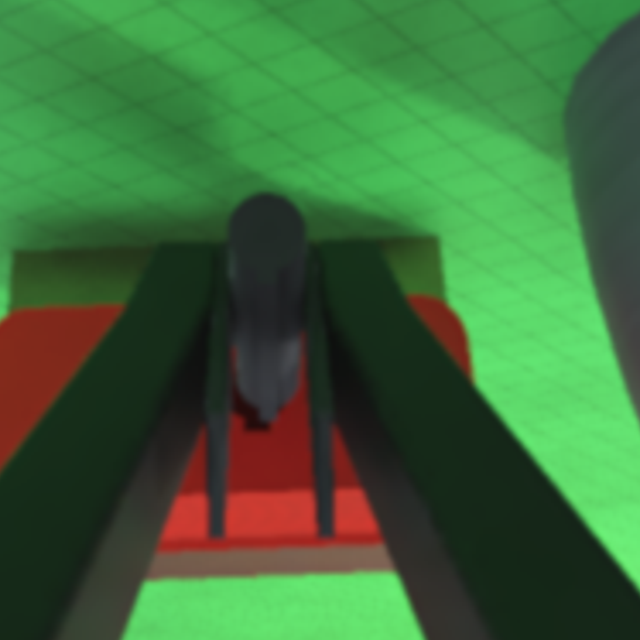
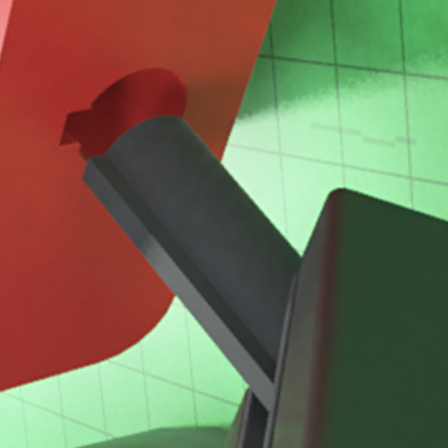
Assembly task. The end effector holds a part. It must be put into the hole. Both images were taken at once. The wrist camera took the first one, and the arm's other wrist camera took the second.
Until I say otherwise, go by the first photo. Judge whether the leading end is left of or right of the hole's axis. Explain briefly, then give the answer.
Leading end at (268, 375), hole at (255, 381)
Gap along the axis ≈ 2.4 mm
Pushed straight in, it lands at (268, 381)
Its miss has a component of 13.0 px right
Scale that way ≈ 8.31 px/mm
Offset = 13.0 / 8.31 = 1.6 mm
=> right
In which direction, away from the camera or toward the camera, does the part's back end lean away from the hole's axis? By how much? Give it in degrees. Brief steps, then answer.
If it were straight, the part would be seen about 16° from end-on
It's seen about 16° from end-on
Its back end leans 16 - 16 = 0°
=> 0 degrees
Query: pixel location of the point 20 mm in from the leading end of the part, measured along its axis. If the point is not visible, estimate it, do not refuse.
(267, 318)
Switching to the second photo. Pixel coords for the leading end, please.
(145, 157)
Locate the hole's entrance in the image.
(133, 118)
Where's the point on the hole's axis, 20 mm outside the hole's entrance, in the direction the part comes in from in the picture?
(295, 310)
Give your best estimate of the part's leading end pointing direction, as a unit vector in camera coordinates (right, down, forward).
[-0.62, -0.67, 0.42]
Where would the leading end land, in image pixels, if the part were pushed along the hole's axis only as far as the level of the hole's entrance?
(127, 135)
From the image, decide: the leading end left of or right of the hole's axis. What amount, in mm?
1.1 mm left
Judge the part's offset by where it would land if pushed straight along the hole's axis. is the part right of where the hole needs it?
no
